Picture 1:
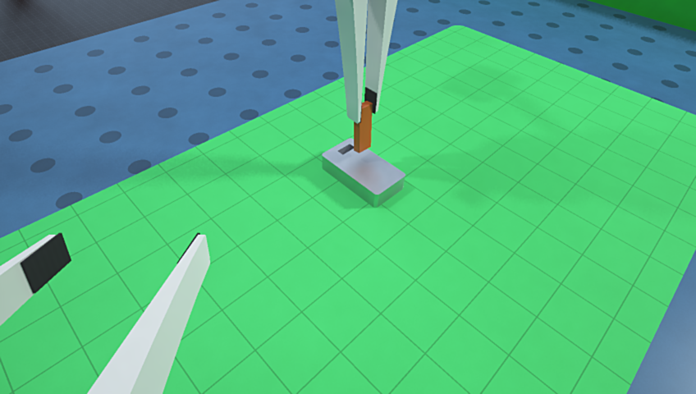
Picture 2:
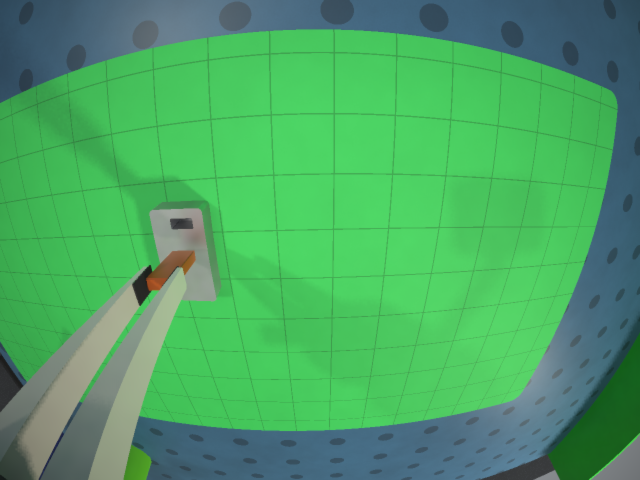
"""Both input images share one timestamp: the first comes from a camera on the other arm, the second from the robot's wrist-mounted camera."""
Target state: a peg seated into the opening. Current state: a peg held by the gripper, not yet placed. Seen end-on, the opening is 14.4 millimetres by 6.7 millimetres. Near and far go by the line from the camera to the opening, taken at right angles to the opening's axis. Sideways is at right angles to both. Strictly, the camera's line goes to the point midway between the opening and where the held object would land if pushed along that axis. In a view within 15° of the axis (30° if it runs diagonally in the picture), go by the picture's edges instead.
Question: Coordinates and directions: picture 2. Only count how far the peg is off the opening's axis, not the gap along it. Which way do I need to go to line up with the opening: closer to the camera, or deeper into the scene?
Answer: Closer to the camera.
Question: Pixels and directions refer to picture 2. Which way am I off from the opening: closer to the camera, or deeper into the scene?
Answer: Deeper into the scene.
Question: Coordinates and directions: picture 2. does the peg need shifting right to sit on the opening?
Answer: no
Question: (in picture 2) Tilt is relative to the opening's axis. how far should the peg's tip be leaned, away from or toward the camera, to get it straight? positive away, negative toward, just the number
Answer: -7°
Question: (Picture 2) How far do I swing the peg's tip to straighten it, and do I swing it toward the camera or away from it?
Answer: 7°, toward the camera
